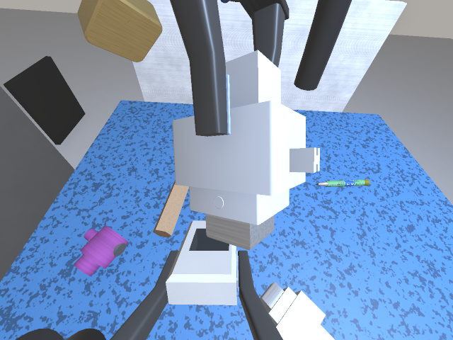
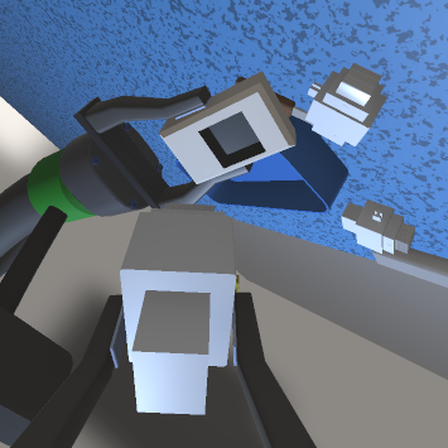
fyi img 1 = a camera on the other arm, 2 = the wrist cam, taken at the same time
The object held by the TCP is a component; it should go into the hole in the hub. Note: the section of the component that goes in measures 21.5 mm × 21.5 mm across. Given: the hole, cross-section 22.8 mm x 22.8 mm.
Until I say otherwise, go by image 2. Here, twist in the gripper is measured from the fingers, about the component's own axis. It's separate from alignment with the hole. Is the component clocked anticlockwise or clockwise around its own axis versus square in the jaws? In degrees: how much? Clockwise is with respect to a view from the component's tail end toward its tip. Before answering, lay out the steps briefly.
Across its tip, its midline runs from (167, 221) to (212, 223)
Square in the fingers, that would run from (167, 223) to (212, 221)
So it's rolled about 6° clockwise
Answer: 6° clockwise

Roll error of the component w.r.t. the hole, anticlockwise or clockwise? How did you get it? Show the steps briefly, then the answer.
Across its tip, its midline runs from (167, 221) to (212, 223)
Matched to the hole, that would run from (171, 231) to (208, 213)
So it's rolled about 34° clockwise
Answer: clockwise

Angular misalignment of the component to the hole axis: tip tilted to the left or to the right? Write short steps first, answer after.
Tip at (189, 222)
50 mm back along its center line: (177, 323)
If it were straight, that would be at (154, 330)
The difference has a component of 20.3 px to the right
At about 3.06 px/mm, that's 20.3 / 3.06 = 6.6 mm
Its tail end leans asin(6.6 / 50) = 8° that way, so its tip points to the left
Answer: left

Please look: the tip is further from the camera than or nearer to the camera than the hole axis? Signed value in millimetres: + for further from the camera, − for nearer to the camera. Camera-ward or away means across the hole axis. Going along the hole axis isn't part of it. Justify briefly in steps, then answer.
Image 2: tip at (189, 222), hole at (232, 141)
Image 1: tip at (241, 234), hole at (211, 238)
Let g be the gap along the axis, d the offset away from image 2's camera, and s the offset to the right in image 2
s ≈ -8.2 mm
In image 2 it looks 40.1 mm out along the axis: 0.53 g + 0.84 d + 0.04 s = 40.1
In image 1 it looks 0.5 mm out along the axis: 0.82 g - 0.46 d + 0.34 s = 0.5
Solving: g = 22.9 mm, d = 33.7 mm
Answer: +33.7

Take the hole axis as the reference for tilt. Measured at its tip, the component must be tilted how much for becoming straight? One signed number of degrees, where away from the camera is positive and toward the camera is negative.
-8°
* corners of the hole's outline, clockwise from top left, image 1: (196, 228), (229, 228), (228, 250), (188, 250)
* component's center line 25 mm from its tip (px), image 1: (240, 177)
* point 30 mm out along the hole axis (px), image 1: (208, 193)
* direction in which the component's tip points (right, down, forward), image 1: [0.02, 1.00, 0.08]
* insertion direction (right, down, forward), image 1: [0.03, 0.96, 0.26]
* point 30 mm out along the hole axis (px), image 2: (221, 182)
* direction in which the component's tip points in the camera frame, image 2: [0.01, -0.45, 0.89]
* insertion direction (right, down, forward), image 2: [0.17, -0.53, 0.83]
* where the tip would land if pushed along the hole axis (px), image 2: (200, 190)
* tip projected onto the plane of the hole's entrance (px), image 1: (241, 276)

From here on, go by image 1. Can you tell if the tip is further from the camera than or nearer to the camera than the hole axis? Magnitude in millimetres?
30.8 mm nearer
